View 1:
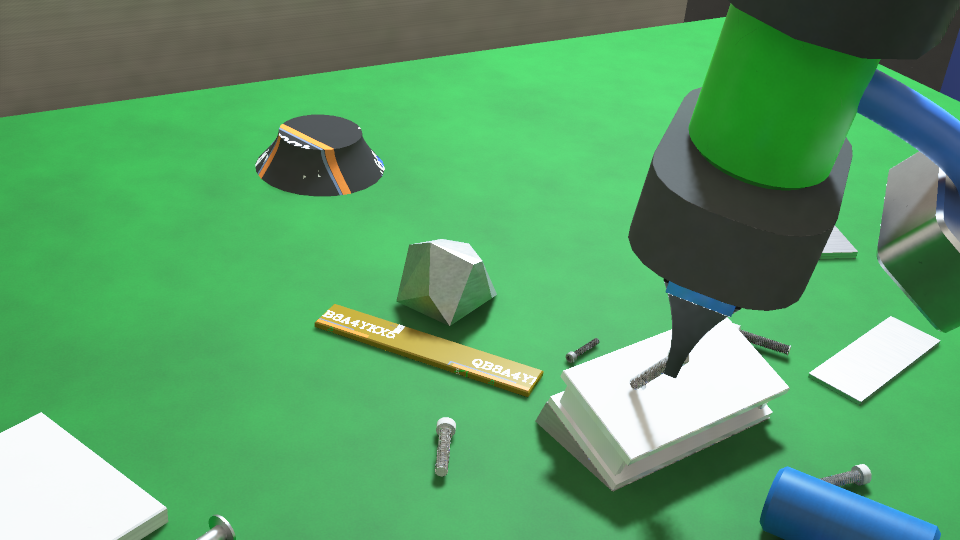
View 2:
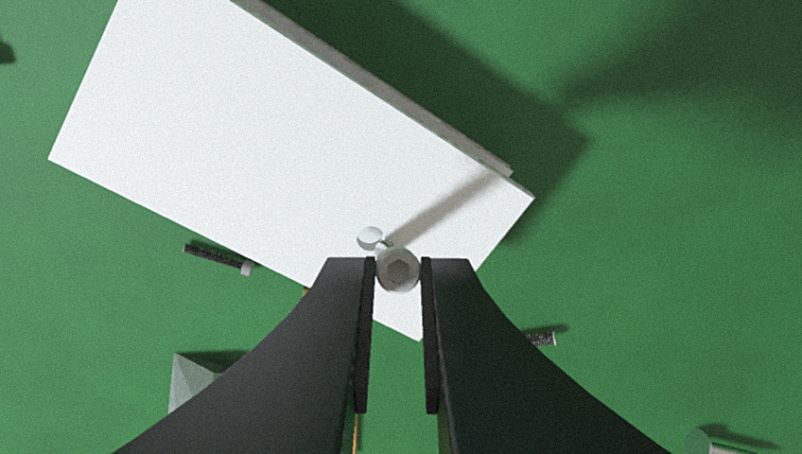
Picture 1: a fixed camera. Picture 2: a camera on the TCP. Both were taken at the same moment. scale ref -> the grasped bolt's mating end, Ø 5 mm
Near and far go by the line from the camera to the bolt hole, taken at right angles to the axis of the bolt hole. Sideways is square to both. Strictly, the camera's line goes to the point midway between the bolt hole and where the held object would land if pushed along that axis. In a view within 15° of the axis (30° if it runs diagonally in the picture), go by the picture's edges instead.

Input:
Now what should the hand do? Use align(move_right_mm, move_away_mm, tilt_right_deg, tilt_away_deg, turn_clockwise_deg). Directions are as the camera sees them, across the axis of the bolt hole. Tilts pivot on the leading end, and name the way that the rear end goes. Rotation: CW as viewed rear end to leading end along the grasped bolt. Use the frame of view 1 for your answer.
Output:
align(1.8, 3.2, -21, -1, 0)
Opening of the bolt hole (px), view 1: (638, 384)
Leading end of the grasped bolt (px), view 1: (633, 384)
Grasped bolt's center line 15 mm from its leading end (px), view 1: (658, 368)
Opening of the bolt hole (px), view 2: (370, 238)
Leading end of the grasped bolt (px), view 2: (385, 250)
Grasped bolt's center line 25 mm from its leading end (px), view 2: (396, 268)
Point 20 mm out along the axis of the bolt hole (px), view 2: (376, 287)
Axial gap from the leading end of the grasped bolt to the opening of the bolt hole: 2 mm
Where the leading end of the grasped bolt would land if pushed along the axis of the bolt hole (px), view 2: (384, 246)
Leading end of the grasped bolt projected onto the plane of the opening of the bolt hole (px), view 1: (632, 387)
